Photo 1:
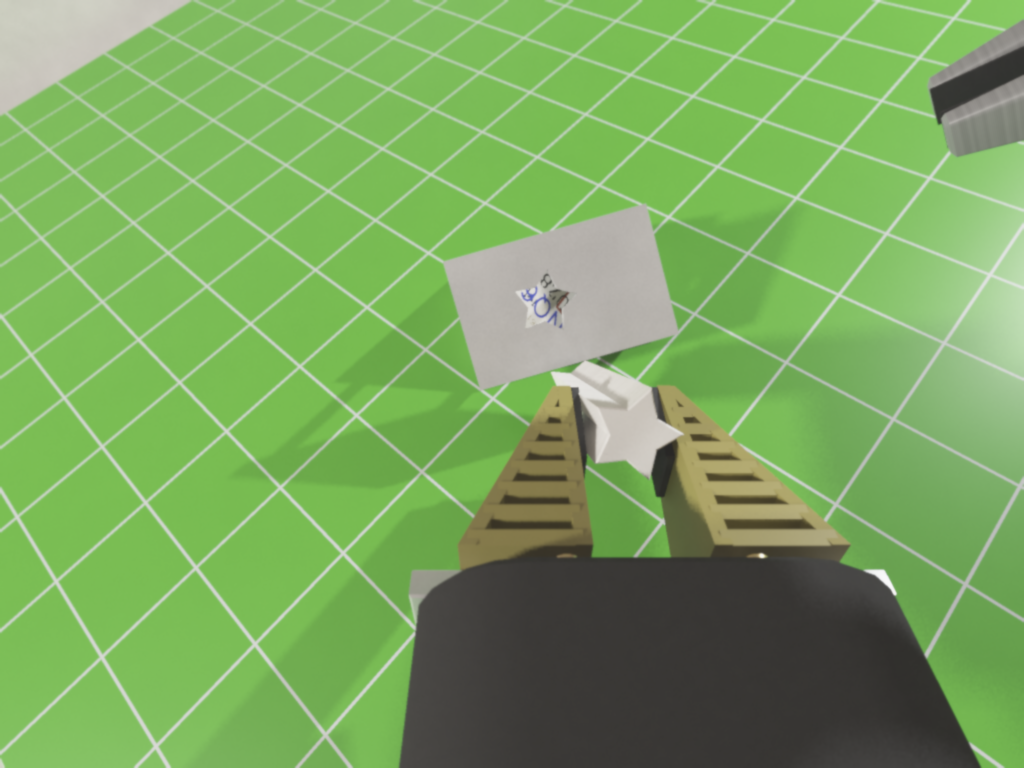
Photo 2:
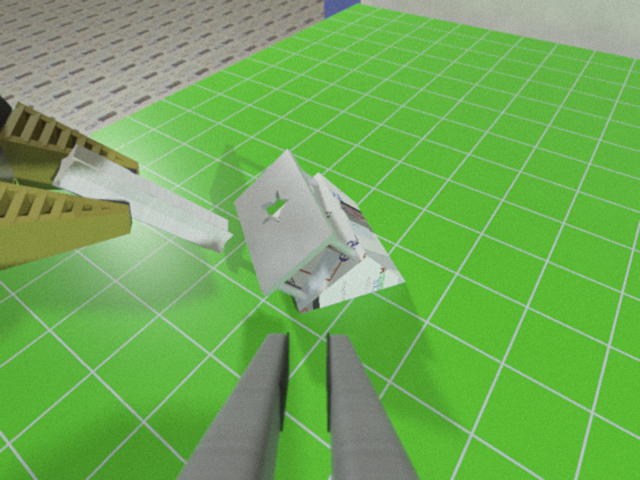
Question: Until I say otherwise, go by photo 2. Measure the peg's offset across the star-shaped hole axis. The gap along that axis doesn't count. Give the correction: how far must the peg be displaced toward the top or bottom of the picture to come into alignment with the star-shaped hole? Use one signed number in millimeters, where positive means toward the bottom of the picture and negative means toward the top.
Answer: -29.7 mm

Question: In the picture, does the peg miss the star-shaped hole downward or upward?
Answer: It misses downward in the picture.

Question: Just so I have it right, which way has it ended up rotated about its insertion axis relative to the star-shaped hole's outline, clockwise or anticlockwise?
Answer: Clockwise

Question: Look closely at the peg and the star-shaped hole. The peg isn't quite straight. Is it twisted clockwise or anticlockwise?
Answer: clockwise

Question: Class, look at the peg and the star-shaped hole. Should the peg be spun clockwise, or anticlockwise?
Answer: anticlockwise

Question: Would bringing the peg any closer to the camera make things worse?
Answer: No
